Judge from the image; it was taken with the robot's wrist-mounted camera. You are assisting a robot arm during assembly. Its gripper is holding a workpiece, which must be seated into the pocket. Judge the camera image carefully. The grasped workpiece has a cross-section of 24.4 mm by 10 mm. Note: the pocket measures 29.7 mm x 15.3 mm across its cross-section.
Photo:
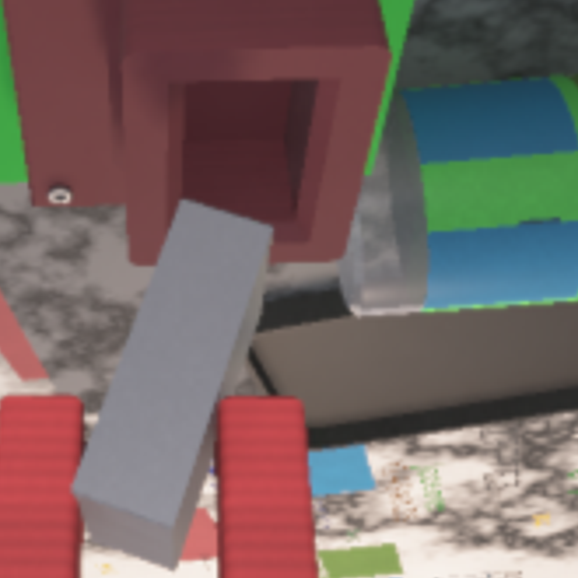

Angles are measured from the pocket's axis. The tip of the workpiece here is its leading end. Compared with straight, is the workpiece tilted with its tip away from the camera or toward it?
It's tilted with its tip toward the camera.
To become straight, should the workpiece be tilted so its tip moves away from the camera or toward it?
It should be tilted so its tip moves away from the camera.
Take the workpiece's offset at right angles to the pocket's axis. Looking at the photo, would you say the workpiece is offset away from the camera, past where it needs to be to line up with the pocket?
No
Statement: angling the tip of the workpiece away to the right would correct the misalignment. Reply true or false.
false
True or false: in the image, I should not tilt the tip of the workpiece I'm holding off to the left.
False
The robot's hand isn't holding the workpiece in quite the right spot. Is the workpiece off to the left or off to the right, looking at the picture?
It's off to the left.
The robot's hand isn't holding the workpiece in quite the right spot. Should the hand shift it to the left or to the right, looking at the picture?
It should shift it to the right.
